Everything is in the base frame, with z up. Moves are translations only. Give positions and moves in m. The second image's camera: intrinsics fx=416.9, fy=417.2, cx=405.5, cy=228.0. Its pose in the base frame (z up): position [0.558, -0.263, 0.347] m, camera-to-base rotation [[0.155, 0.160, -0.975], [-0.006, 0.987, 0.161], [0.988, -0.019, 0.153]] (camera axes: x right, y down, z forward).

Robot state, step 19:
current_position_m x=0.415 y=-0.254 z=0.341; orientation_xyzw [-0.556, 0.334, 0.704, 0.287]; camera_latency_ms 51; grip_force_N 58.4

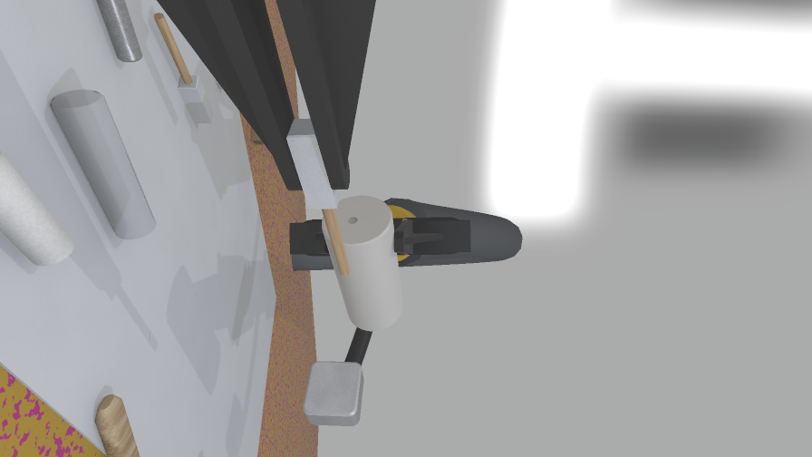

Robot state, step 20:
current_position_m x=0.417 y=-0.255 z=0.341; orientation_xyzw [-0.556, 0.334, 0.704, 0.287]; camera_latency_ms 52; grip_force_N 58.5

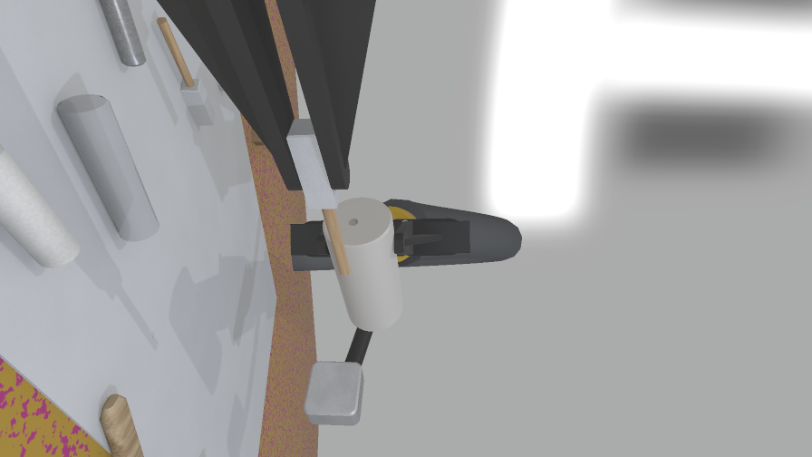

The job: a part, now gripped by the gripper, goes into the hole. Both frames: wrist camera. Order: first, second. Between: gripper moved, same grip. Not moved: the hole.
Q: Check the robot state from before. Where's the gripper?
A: x=0.417 y=-0.255 z=0.341
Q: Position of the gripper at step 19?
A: x=0.415 y=-0.254 z=0.341
